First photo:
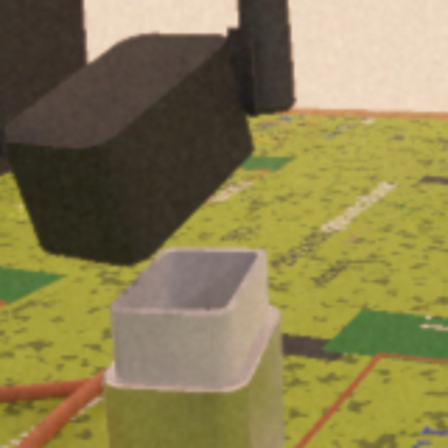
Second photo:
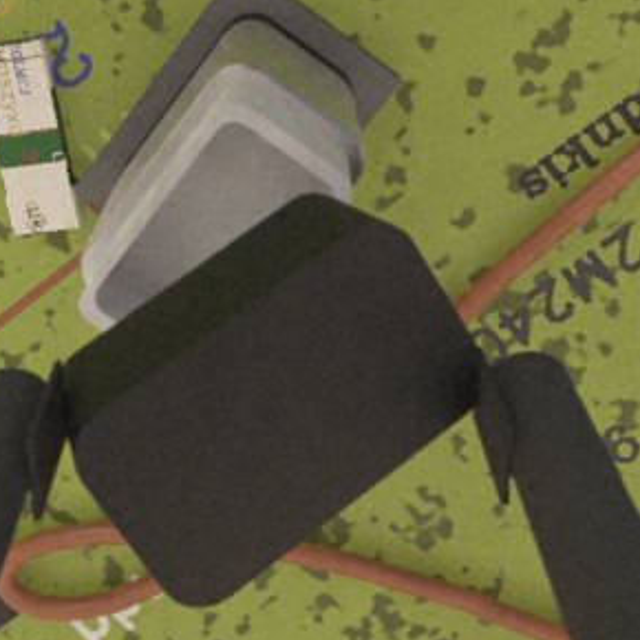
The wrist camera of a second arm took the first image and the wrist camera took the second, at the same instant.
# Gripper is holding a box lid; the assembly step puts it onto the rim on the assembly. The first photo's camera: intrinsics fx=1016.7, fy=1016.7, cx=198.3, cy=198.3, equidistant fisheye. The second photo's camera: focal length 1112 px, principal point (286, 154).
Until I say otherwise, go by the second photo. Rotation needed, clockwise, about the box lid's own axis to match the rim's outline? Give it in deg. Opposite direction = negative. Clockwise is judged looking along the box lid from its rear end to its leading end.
-22
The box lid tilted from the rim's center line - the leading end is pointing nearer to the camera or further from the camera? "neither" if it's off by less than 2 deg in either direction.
Further
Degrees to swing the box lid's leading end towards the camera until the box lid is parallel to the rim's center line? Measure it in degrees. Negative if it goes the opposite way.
+13
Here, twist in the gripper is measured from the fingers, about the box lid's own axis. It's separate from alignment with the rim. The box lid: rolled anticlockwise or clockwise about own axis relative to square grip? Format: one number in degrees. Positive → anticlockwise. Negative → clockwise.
+31
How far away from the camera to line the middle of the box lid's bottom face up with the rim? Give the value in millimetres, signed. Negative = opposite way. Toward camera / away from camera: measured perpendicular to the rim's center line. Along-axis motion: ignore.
-9.8
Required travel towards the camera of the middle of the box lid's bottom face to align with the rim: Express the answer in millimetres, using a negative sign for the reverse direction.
+9.8
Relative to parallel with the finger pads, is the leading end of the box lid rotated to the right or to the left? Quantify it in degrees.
Left, 15 deg
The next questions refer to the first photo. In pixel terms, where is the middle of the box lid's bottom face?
(150, 195)
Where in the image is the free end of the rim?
(193, 277)
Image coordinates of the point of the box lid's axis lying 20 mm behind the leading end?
(128, 123)
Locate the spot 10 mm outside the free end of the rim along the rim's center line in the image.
(191, 237)
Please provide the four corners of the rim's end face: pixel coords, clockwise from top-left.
(164, 247), (269, 248), (229, 315), (104, 311)
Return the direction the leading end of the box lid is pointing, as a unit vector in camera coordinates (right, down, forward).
[0.24, 0.84, 0.49]
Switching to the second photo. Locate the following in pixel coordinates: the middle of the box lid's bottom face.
(240, 353)
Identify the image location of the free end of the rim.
(213, 249)
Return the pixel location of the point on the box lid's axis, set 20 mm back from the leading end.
(271, 391)
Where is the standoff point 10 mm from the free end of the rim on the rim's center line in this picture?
(208, 271)
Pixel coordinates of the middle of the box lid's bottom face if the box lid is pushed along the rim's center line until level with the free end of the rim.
(245, 304)
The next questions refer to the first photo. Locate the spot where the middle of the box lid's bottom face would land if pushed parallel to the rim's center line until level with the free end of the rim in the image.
(155, 270)
